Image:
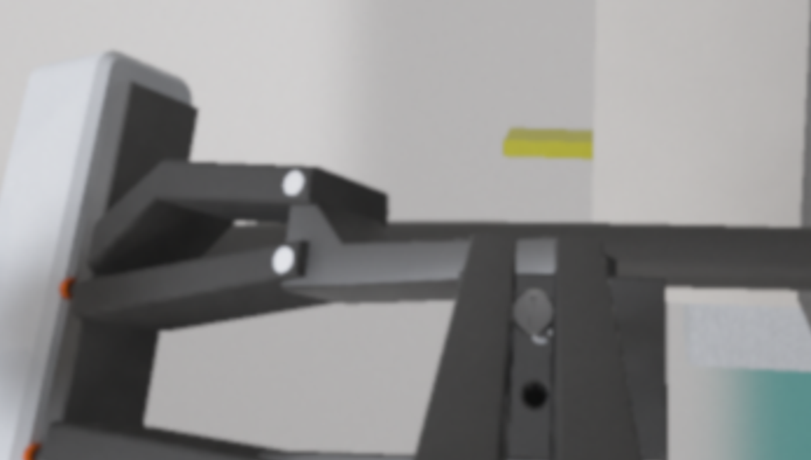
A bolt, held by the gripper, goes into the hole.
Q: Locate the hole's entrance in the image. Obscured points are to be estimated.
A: (536, 394)
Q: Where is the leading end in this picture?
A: (542, 333)
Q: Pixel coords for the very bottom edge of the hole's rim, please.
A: (536, 408)
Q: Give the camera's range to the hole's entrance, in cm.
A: 16.9 cm
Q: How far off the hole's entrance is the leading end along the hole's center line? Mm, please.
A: Hard to tell from nearly end-on: probably 0 to 11 mm. A look from the side would settle it.
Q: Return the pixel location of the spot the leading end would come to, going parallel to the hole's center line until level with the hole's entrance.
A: (542, 338)
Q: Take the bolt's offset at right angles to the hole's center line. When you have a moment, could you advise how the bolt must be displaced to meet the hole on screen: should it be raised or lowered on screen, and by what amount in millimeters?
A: Lowered, 8.6 mm
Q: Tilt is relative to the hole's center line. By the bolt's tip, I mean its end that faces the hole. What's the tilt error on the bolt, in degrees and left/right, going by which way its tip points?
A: 3° right
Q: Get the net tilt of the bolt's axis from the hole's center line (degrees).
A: 3°
